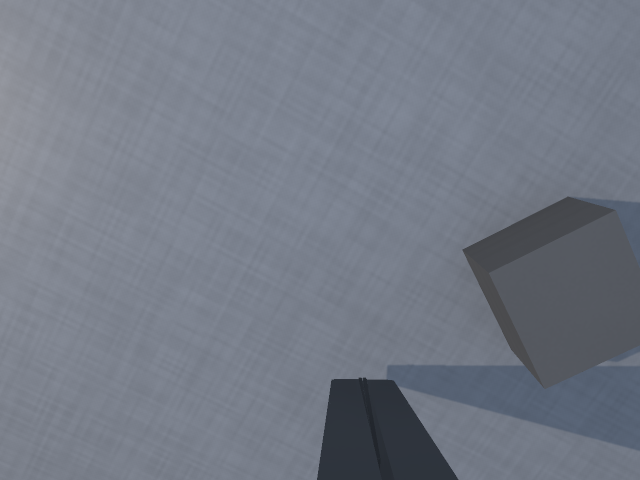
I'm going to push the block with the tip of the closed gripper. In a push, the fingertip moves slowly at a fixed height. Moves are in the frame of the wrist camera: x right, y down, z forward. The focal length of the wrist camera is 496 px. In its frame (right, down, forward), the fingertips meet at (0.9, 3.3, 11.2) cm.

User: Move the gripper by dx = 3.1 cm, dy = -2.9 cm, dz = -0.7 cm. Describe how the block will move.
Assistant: It slides, and turns clockwise by about 35° (seen from above).

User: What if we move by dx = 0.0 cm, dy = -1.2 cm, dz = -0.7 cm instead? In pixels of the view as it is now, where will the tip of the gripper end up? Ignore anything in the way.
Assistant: (364, 341)

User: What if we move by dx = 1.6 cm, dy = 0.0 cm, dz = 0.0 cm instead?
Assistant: (432, 386)

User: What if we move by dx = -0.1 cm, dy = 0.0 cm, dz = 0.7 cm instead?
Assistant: (356, 377)
